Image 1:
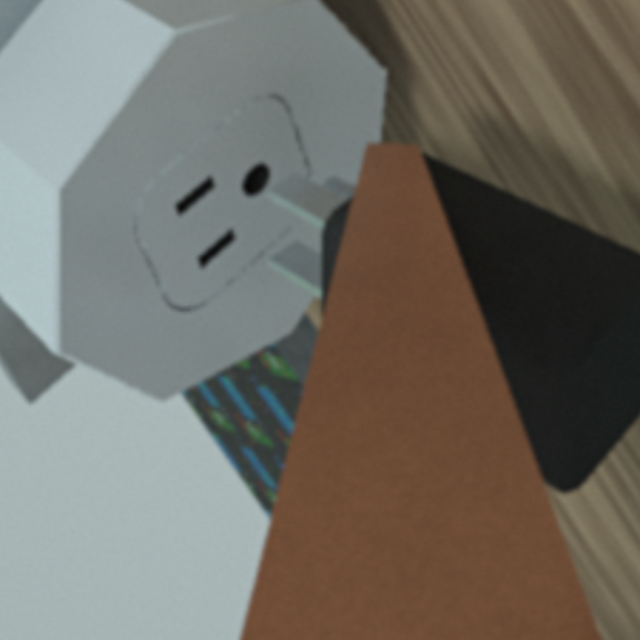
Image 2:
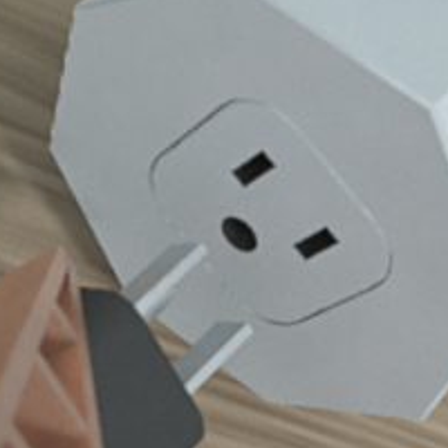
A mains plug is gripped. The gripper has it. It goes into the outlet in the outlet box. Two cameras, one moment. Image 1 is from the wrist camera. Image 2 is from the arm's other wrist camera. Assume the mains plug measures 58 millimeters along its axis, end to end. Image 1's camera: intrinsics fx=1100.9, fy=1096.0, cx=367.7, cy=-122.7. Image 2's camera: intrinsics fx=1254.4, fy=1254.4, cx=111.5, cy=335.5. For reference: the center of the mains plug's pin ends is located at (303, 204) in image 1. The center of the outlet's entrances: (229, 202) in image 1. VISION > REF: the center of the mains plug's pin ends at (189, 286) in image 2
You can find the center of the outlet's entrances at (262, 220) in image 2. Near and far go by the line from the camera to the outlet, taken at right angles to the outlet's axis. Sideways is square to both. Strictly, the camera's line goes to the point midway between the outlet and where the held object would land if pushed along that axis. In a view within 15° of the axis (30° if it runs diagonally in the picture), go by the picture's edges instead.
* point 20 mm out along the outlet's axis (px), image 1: (309, 259)
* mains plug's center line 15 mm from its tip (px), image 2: (115, 356)
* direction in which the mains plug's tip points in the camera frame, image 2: [0.66, -0.62, 0.43]
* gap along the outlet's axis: 11.2 mm
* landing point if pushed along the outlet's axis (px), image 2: (236, 238)
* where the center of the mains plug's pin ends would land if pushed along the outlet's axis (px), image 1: (260, 175)

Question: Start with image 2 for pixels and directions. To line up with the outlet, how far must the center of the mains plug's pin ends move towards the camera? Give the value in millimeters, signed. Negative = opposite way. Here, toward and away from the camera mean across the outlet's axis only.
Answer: 6.8

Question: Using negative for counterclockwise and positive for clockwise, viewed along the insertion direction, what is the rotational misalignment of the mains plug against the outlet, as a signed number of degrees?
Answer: +18°

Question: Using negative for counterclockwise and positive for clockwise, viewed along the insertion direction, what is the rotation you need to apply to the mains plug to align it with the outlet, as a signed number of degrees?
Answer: -18°

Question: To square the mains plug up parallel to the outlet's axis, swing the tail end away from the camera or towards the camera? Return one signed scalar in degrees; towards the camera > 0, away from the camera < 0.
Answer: 5

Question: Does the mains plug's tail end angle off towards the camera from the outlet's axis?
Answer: no

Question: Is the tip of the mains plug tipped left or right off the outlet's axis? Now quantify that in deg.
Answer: right, 2°

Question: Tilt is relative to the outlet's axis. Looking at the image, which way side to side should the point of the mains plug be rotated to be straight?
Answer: Left
